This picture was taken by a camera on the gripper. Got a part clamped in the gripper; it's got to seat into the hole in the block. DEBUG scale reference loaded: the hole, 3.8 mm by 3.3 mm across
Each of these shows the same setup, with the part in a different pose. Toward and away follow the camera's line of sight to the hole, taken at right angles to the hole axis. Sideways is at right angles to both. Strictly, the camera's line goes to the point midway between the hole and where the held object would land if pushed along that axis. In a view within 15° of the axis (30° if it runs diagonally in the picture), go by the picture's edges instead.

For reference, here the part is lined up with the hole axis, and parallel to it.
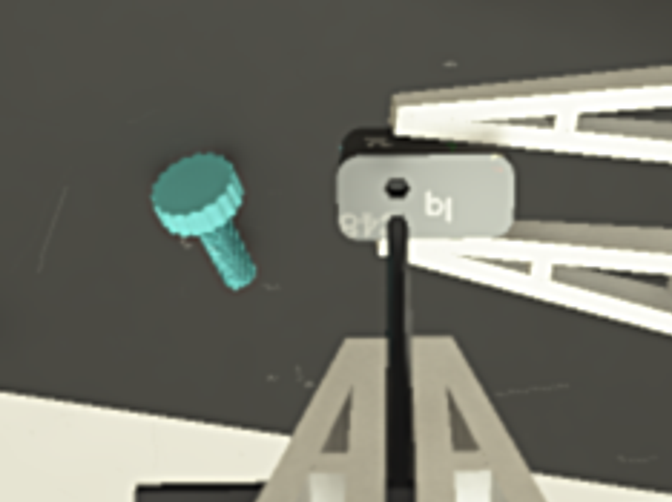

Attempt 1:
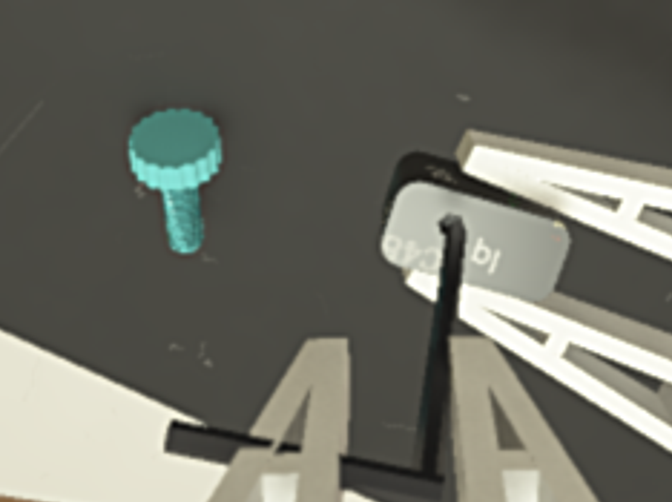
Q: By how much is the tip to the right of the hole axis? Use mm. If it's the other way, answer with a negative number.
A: 0.7

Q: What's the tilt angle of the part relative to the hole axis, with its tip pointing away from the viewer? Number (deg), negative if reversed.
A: 2

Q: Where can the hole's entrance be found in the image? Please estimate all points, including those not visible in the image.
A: (451, 226)

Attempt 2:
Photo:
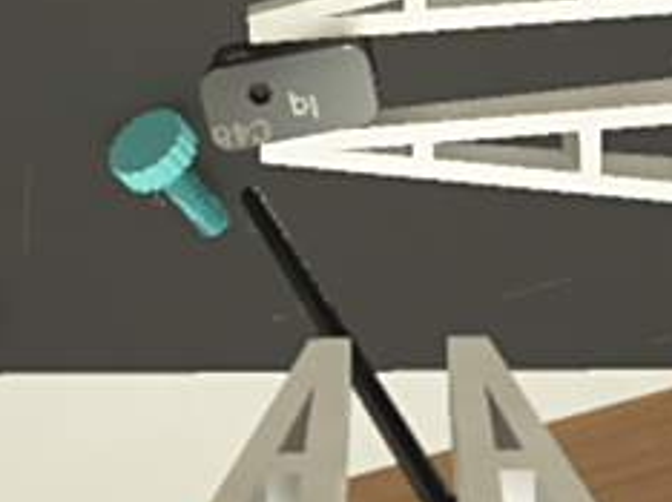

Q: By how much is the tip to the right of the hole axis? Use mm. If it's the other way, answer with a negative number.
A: 2.8

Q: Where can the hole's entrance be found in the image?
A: (259, 94)

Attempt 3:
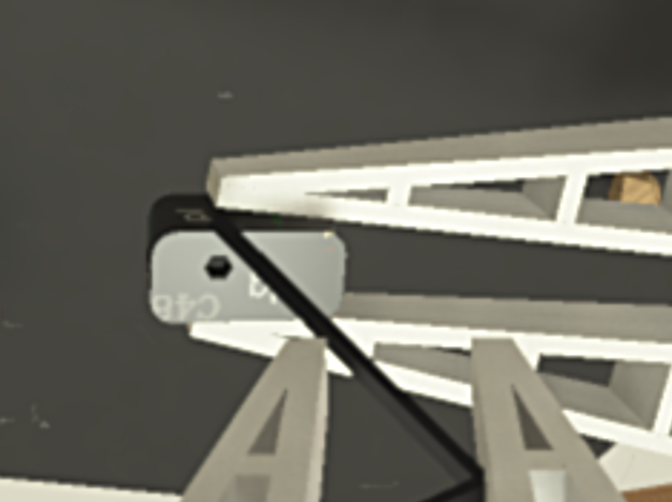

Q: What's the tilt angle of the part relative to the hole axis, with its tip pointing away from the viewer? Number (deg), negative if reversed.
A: -4

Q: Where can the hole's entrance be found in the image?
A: (218, 267)

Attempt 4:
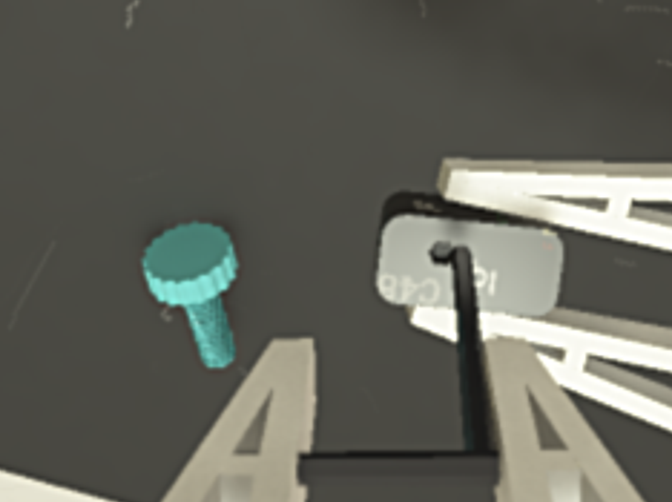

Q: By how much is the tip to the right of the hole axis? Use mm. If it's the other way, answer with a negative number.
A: 2.9

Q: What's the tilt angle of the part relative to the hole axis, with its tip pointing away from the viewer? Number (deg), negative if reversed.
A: 1

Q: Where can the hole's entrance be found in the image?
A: (442, 253)

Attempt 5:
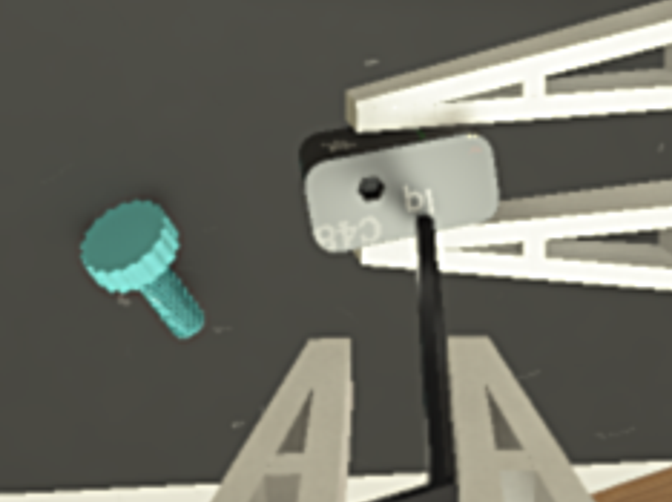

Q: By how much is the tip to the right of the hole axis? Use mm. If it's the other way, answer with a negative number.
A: 5.4

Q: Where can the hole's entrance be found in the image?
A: (371, 189)

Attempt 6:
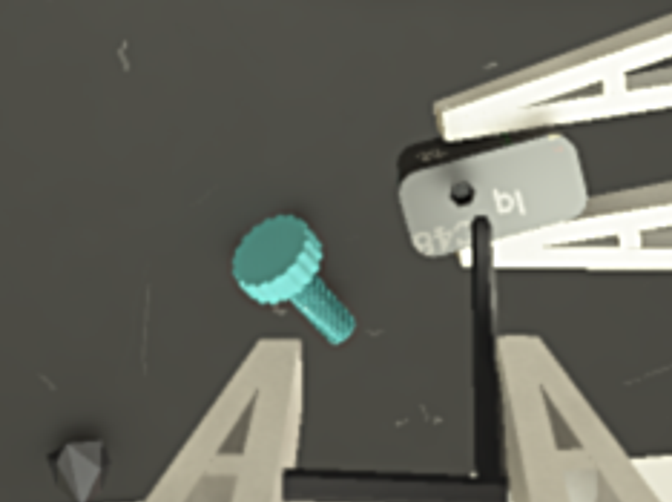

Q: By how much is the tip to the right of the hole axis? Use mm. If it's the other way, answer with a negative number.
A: 1.7

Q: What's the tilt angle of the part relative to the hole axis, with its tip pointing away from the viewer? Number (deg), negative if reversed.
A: 0

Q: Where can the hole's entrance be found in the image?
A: (462, 194)

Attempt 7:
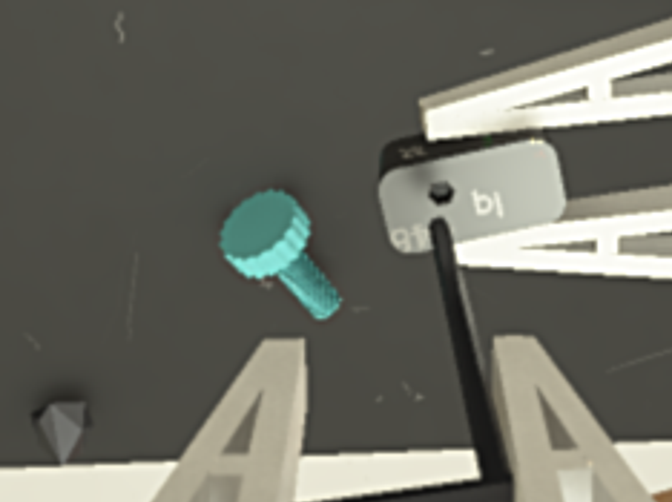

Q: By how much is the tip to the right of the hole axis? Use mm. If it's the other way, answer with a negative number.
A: -1.0

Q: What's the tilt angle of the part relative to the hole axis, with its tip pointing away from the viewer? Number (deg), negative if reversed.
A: 0

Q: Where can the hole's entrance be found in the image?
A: (441, 193)
